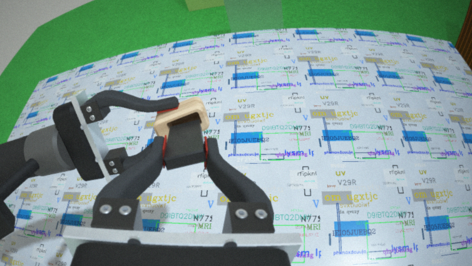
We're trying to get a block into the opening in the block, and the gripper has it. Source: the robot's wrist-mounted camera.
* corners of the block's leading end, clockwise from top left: (170, 126), (198, 119), (200, 127), (173, 134)

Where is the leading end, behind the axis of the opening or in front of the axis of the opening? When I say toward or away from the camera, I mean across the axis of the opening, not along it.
behind

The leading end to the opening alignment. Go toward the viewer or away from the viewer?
toward

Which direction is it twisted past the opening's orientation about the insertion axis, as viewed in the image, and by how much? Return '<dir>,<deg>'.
clockwise,7

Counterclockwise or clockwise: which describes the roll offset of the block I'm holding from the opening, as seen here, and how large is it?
Clockwise, 7°.
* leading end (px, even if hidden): (185, 127)

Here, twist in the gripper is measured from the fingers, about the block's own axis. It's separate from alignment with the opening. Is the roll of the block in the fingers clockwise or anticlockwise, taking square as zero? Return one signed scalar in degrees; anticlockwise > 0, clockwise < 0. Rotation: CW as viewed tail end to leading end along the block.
17
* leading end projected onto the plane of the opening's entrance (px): (185, 126)
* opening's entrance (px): (184, 123)
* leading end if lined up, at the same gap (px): (184, 124)
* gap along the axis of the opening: 0.17 cm

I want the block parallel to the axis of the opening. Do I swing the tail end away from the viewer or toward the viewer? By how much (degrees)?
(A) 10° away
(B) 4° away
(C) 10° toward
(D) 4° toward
B

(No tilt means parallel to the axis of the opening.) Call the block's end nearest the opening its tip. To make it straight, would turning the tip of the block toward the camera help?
Yes
